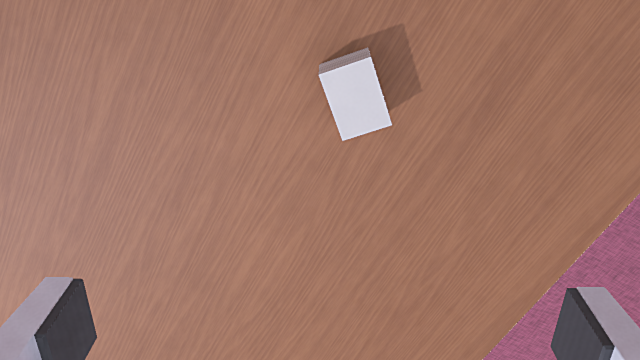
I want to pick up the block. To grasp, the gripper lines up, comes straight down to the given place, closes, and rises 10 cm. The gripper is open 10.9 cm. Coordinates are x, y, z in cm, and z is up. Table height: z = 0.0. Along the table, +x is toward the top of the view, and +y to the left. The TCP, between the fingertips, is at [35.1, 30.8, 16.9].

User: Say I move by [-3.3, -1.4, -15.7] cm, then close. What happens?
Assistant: The fingers miss it, and close on air.

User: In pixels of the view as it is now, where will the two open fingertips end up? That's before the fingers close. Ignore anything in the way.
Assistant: [251, 157] and [456, 160]

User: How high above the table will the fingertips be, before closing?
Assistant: 1.1 cm

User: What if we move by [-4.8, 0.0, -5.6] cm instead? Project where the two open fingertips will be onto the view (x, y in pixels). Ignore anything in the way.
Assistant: [178, 307] and [471, 313]

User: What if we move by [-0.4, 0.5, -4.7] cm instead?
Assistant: [138, 218] and [482, 224]

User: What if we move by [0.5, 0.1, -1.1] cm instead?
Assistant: [101, 262] and [540, 270]
